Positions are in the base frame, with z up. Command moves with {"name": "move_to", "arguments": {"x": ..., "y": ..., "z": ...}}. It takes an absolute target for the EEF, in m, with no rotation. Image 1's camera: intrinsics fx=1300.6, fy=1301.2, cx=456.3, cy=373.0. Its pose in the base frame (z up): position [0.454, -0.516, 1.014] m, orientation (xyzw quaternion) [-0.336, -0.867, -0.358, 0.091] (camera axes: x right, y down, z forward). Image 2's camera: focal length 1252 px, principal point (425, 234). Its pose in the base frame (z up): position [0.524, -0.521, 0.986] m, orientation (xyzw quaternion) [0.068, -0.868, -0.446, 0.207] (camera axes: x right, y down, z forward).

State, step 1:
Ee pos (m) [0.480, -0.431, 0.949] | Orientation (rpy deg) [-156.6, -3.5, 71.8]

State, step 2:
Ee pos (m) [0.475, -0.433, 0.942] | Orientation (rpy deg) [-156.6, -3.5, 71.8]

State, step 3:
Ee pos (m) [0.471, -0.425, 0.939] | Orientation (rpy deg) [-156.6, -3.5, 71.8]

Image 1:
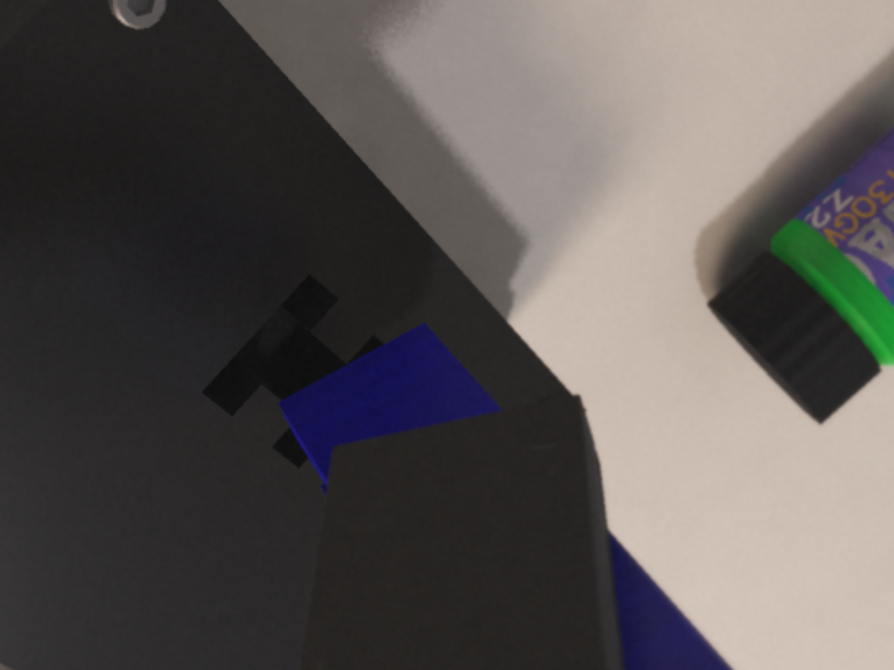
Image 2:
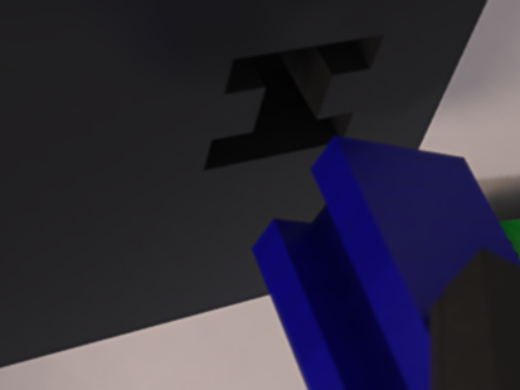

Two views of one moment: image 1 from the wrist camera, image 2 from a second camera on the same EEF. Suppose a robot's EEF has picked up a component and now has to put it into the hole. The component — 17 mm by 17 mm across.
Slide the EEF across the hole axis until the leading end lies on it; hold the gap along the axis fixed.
{"name": "move_to", "arguments": {"x": 0.473, "y": -0.426, "z": 0.939}}
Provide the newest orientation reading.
[-156.6, -3.5, 71.8]
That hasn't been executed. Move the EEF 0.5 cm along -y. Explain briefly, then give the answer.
Now at [0.471, -0.425, 0.939]
Move by [0.000, -0.005, 0.000]
x: 0.471 + 0.000 = 0.471
y: -0.425 - 0.005 = -0.430
z: 0.939 + 0.000 = 0.939
So: {"name": "move_to", "arguments": {"x": 0.471, "y": -0.430, "z": 0.939}}
